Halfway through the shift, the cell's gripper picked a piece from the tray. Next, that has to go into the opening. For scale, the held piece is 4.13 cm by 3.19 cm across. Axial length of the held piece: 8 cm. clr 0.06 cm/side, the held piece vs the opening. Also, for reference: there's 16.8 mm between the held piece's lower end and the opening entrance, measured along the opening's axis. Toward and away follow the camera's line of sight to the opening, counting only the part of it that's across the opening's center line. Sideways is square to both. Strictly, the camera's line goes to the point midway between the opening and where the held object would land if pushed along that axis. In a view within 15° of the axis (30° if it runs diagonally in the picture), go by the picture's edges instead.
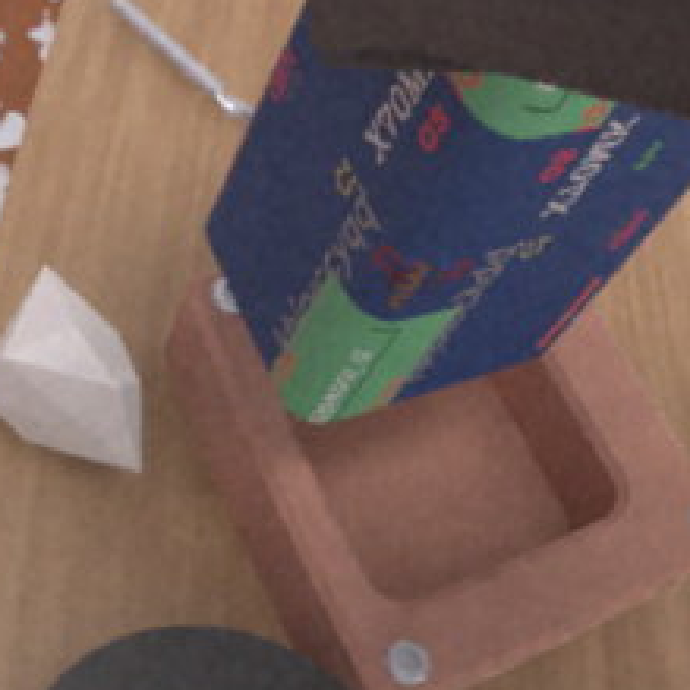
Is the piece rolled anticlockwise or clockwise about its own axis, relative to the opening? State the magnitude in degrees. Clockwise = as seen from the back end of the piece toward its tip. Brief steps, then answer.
Across its tip, its midline runs from (330, 190) to (438, 390)
Matched to the opening, that would run from (332, 190) to (437, 390)
So it's rolled about 1° anticlockwise
=> Anticlockwise, 1°

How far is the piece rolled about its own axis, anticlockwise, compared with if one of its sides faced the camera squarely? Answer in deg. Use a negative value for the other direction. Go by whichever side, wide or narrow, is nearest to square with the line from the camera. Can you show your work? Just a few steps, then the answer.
Across its tip, its midline runs from (330, 190) to (438, 390)
Square to the camera, that would run from (280, 218) to (484, 353)
So it's rolled about 35° clockwise
=> -35

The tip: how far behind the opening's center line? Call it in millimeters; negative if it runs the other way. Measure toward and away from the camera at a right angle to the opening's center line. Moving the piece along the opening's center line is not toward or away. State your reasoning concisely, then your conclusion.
Tip at (381, 287), opening at (462, 452)
Gap along the axis ≈ 16.8 mm
Pushed straight in, it lands at (343, 346)
Its miss has a component of 11.2 px away from the viewer
Scale that way ≈ 5.88 px/mm
Offset = 11.2 / 5.88 = 1.9 mm
=> 1.9

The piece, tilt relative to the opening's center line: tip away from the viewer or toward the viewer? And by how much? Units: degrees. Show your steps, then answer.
If it were straight, the piece would be seen about 37° from end-on
It's seen about 40° from end-on
Its back end leans 40 - 37 = 3° away from the viewer, so its tip points toward the viewer
=> Toward, 3°

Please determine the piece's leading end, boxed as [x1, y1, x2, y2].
[193, 170, 560, 432]

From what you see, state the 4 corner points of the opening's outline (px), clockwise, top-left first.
(279, 388), (525, 319), (633, 503), (386, 609)

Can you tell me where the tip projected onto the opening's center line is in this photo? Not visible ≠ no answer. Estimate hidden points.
(511, 401)
